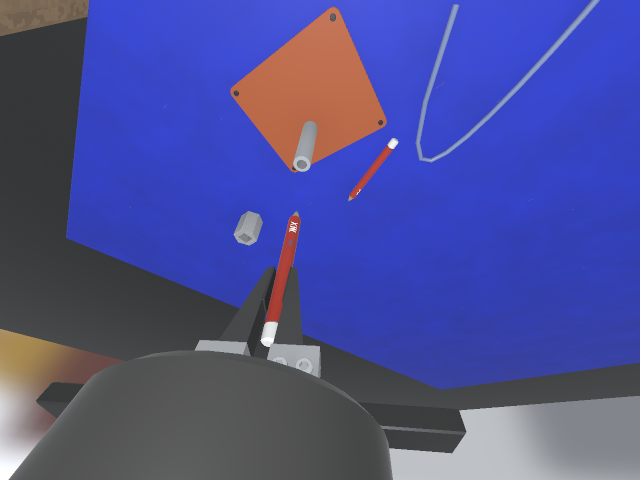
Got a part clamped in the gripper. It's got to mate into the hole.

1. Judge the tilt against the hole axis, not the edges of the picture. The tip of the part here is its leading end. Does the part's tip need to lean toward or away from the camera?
It needs to lean toward the camera.
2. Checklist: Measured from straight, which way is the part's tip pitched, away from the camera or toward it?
The tip is pitched 4° away from the camera.
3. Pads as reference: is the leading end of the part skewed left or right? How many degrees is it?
0°
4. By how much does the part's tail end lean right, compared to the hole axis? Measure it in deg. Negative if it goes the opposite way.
0
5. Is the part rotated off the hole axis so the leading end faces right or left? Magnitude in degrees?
0°
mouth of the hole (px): (301, 164)
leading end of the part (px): (296, 211)
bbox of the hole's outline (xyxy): [296, 160, 306, 168]
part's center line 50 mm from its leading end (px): (284, 272)
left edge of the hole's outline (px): (296, 163)
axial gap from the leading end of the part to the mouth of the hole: 51 mm
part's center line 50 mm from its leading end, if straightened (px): (282, 275)
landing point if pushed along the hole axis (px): (306, 167)
